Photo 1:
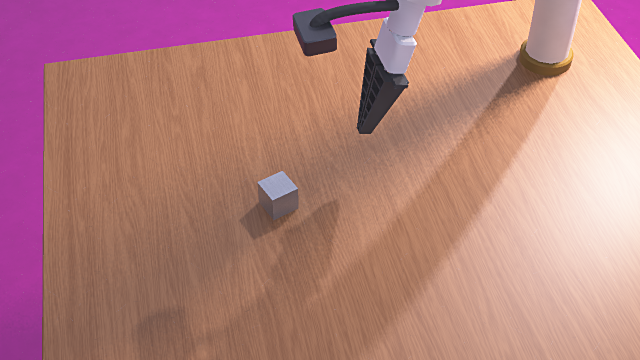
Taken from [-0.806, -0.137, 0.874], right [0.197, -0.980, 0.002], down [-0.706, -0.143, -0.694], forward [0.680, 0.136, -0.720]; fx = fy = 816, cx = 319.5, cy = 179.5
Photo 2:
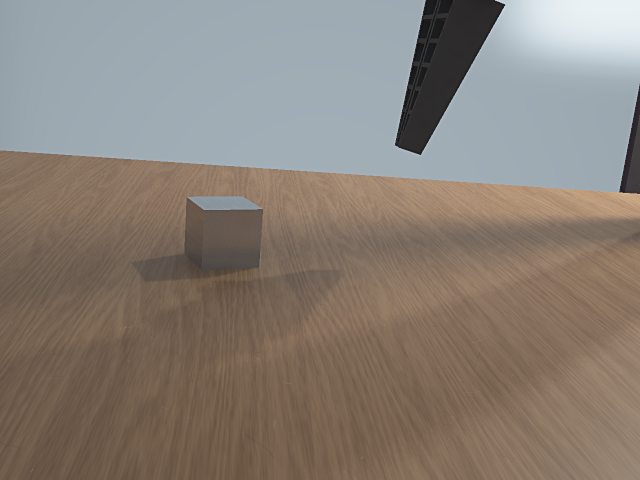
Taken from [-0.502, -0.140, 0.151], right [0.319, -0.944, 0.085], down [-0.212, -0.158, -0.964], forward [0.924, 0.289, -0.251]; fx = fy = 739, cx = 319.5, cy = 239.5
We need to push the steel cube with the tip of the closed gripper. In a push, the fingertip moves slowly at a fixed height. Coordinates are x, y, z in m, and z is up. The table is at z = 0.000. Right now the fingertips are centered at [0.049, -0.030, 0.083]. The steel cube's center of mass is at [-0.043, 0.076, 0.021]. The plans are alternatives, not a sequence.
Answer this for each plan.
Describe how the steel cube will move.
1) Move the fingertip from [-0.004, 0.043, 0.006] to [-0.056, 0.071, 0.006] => It slides, and turns clockwise by about 35° (seen from above).
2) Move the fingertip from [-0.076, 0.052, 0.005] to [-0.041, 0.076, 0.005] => It slides along with almost no turn.
